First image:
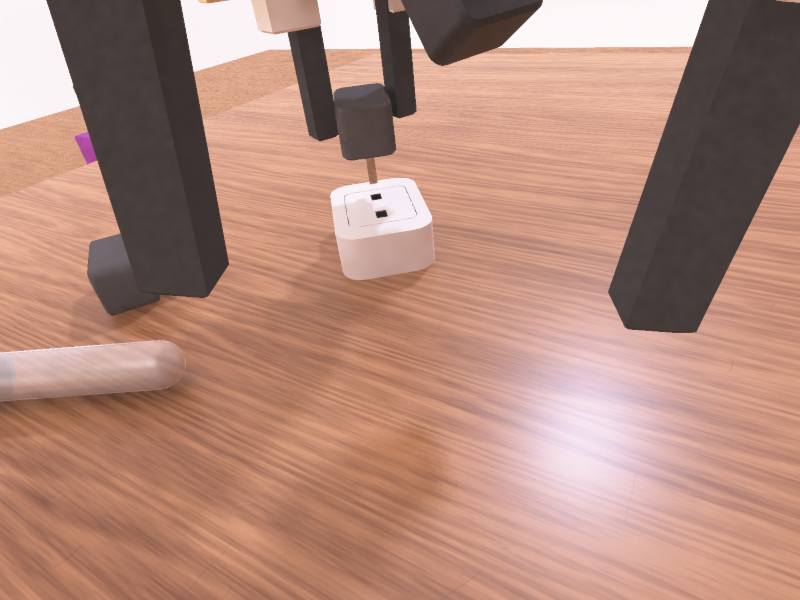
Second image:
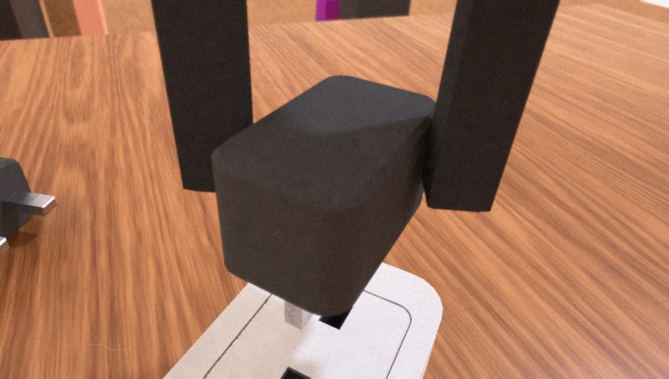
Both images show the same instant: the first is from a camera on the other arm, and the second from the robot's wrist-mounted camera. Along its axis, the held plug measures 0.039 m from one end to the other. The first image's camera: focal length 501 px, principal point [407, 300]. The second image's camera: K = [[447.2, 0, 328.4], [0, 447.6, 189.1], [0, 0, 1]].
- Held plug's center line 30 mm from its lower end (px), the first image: [363, 114]
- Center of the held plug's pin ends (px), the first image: [371, 173]
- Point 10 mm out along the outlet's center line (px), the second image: [316, 318]
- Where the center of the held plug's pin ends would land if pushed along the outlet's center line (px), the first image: [375, 200]
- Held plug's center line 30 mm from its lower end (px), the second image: [336, 166]

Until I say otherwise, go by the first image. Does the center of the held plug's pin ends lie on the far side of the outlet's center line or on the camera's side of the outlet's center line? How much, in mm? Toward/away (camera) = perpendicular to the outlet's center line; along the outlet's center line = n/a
Far side, 6.7 mm

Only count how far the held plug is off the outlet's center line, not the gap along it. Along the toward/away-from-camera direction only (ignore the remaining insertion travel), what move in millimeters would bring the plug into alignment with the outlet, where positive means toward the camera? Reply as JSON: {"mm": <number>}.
{"mm": 6.7}
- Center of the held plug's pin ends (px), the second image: [328, 281]
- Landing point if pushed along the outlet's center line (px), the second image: [325, 324]

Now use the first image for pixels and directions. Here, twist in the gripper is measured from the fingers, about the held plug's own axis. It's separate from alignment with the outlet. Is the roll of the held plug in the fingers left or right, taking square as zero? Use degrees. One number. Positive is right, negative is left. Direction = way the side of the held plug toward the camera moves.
-26
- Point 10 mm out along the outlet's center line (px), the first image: [376, 187]

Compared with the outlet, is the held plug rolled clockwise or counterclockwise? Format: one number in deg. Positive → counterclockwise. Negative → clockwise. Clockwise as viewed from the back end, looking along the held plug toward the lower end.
-3

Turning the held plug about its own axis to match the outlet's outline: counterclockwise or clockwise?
Counterclockwise
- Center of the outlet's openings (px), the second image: [314, 347]

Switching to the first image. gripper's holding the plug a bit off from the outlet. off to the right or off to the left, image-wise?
to the left

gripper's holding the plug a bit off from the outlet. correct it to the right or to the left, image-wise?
to the right
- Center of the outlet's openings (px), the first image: [378, 205]
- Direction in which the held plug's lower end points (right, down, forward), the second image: [-0.05, 0.81, 0.58]
